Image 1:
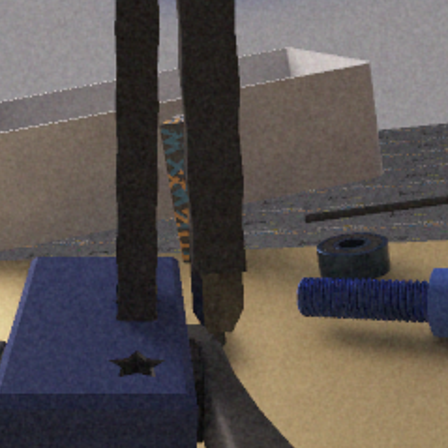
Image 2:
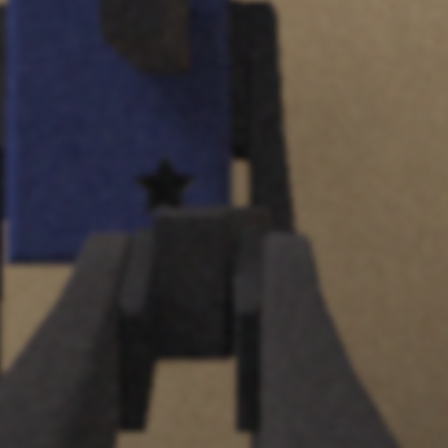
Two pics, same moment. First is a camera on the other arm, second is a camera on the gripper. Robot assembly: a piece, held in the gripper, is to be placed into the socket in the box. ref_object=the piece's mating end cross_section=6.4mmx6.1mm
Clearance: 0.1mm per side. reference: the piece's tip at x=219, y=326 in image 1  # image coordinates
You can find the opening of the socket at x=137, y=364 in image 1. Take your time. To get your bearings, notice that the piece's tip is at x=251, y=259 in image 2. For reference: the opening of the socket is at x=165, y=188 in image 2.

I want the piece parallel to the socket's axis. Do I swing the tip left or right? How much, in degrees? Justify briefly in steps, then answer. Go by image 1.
Tip at x=219, y=326
30 mm back along its center line: x=208, y=88
If it were straight, that would be at x=227, y=87
The difference has a component of 19.2 px left
At about 8.79 px/mm, that's 19.2 / 8.79 = 2.2 mm
Its back end leans asin(2.2 / 30) = 4° that way, so its tip points right
Final answer: Left, 4 deg

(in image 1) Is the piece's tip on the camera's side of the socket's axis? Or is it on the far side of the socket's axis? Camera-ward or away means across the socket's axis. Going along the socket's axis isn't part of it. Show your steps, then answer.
Tip at x=219, y=326, socket at x=137, y=364
Gap along the axis ≈ 9.8 mm
Pushed straight in, it lands at x=217, y=396
Its miss has a component of 29.3 px towards the camera
Scale that way ≈ 3.83 px/mm
Offset = 29.3 / 3.83 = 7.7 mm
Final answer: Camera's side

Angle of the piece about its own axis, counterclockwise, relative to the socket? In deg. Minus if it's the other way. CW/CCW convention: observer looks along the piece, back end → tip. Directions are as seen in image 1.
-1
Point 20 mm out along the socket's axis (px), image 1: x=137, y=227
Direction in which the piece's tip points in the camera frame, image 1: [0.07, 0.95, 0.29]
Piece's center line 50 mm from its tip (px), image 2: x=200, y=282
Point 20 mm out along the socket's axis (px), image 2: x=153, y=188
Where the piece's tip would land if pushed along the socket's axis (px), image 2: x=252, y=256
